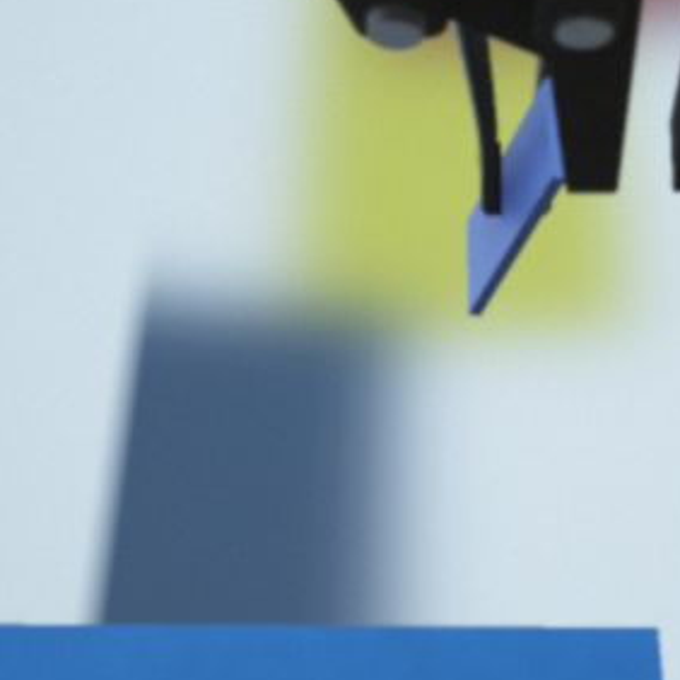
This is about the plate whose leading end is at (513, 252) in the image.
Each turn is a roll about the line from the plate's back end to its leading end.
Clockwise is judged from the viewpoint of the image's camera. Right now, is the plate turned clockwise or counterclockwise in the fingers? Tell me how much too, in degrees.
Clockwise, 17°
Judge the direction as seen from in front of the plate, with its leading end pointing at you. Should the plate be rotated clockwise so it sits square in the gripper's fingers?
No
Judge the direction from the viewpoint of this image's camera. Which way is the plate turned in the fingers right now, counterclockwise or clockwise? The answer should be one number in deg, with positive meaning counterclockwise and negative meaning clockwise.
-17
